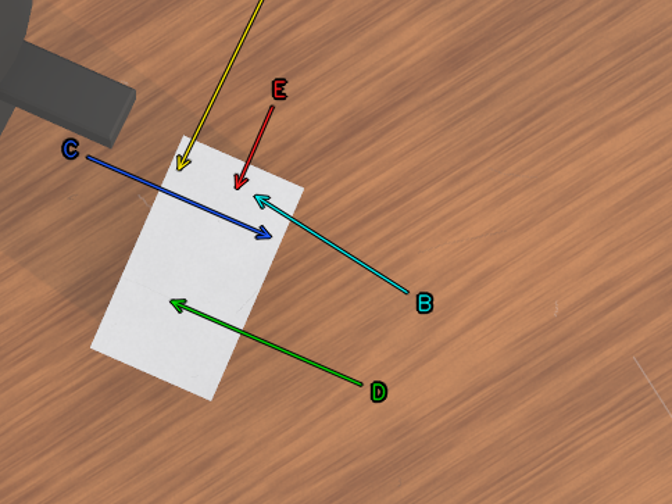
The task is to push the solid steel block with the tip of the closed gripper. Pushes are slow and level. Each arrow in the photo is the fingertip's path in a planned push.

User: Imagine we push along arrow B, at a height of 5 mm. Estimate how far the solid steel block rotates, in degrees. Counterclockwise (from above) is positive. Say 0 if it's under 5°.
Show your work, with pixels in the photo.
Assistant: The push goes from (407, 292) to (256, 196).
In the photo, it goes mostly left.
The center of mass is at (201, 265).
The push's line passes above the center of mass.
Pushing left, above the center of mass, turns it counterclockwise.
Answer: 44
